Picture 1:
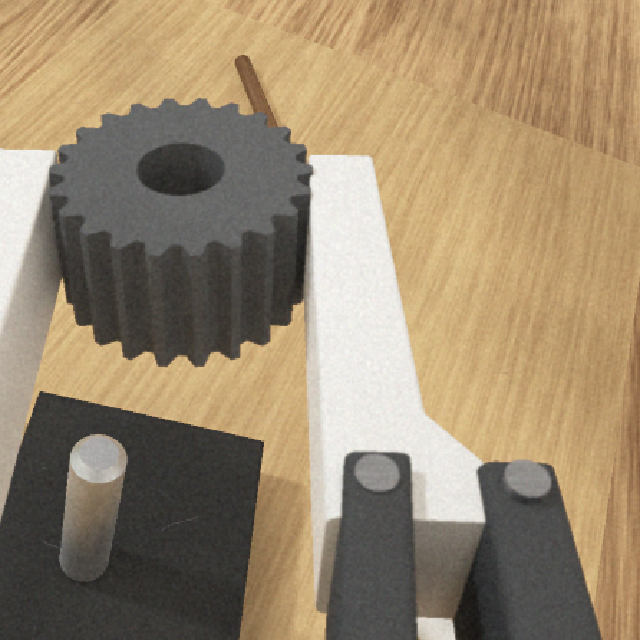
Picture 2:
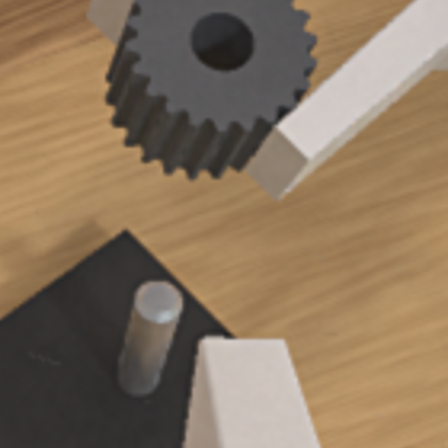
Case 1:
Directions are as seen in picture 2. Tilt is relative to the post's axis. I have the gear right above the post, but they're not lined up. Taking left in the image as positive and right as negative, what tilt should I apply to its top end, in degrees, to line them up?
8°
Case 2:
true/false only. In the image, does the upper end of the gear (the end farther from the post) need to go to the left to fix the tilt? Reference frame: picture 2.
true
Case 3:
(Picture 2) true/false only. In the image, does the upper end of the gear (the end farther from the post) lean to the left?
false
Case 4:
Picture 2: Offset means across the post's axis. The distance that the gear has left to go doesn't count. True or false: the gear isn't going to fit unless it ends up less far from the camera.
True
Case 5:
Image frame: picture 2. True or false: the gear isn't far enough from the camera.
False
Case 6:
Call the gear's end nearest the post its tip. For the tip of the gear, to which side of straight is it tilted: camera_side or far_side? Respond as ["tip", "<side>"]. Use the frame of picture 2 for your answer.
["tip", "far_side"]
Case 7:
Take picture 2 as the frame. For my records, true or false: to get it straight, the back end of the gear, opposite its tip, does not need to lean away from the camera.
False
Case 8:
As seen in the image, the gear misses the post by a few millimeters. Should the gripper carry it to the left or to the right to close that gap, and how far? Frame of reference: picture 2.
To the right, 4.9 mm
